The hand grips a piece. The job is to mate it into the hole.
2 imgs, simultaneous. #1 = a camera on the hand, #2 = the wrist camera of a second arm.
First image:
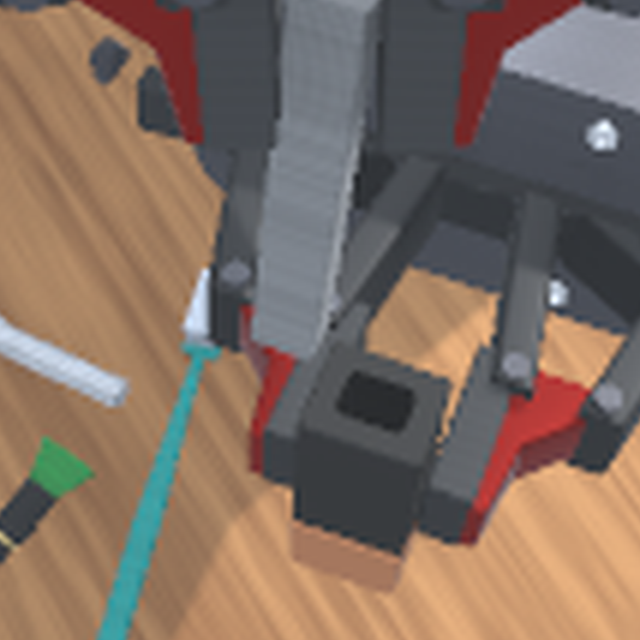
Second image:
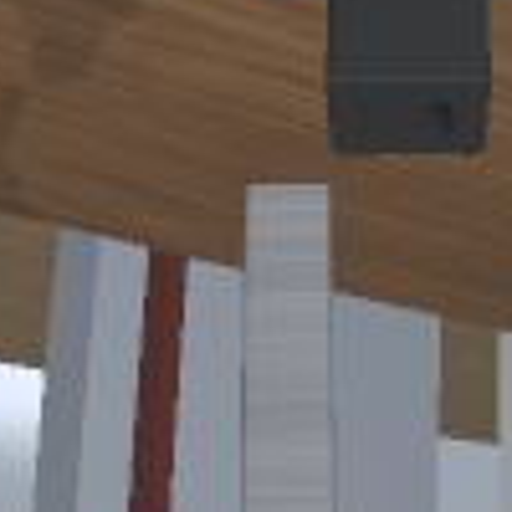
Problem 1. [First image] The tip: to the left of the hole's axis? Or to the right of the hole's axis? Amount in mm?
Left, 12.3 mm
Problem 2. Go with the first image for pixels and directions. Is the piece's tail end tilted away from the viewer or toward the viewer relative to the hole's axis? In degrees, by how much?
Away, 1°
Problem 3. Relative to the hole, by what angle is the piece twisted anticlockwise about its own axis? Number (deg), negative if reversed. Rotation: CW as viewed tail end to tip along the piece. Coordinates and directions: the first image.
-1
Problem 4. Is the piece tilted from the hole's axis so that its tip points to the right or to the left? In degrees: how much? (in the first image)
Left, 3°
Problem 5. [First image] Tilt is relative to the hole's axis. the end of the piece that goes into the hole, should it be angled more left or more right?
right
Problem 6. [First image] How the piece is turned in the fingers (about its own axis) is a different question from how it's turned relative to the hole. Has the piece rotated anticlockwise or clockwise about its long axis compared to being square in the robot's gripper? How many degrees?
Clockwise, 21°
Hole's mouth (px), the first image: (376, 401)
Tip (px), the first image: (288, 332)
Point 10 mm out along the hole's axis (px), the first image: (382, 360)
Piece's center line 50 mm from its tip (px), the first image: (329, 47)
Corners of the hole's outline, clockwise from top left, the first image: (351, 368), (420, 391), (402, 435), (332, 411)
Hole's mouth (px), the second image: (408, 120)
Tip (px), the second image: (288, 199)
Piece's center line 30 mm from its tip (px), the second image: (288, 469)
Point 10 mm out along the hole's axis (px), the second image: (408, 199)
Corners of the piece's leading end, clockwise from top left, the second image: (245, 185), (328, 182), (330, 213), (250, 216)
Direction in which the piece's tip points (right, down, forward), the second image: [-0.05, -0.87, 0.49]
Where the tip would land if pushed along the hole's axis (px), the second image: (293, 122)
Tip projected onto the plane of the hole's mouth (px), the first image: (287, 373)
